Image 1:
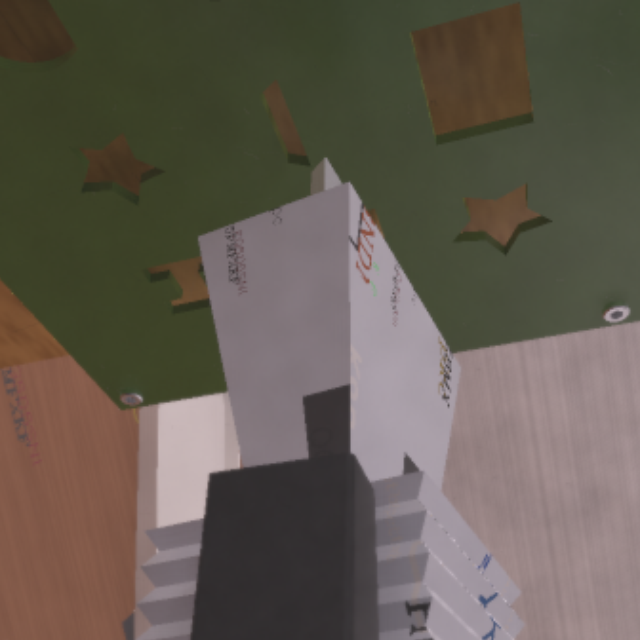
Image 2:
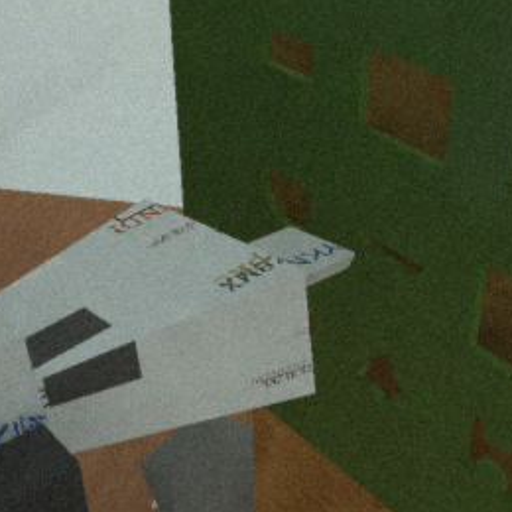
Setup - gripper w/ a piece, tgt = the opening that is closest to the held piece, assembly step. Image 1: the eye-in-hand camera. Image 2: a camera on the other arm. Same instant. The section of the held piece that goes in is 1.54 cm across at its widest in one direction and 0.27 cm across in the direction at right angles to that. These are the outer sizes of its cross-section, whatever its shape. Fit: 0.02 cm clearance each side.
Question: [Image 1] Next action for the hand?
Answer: Roll the piece 9 degrees clockwise, as seen from its rear end. Move the piece 7.8 mm to the left and 2.0 mm away from the viewer. Then slide it straight in.
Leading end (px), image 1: (340, 198)
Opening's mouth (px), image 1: (284, 127)
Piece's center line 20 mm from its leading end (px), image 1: (342, 317)
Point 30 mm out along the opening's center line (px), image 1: (280, 290)
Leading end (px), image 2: (323, 247)
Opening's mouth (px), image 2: (389, 255)
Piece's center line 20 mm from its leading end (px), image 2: (217, 293)
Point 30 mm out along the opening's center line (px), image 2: (249, 321)
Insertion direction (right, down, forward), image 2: [0.71, -0.36, 0.61]
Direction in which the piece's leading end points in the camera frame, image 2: [0.71, -0.36, 0.61]
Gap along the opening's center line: 15.9 mm
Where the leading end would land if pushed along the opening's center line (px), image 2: (394, 215)
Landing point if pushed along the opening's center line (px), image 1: (339, 116)
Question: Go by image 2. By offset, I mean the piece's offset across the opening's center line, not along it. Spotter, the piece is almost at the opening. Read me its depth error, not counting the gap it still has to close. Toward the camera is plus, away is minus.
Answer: +5.6 mm
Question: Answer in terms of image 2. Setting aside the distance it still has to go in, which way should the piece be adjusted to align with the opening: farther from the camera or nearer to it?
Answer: Farther
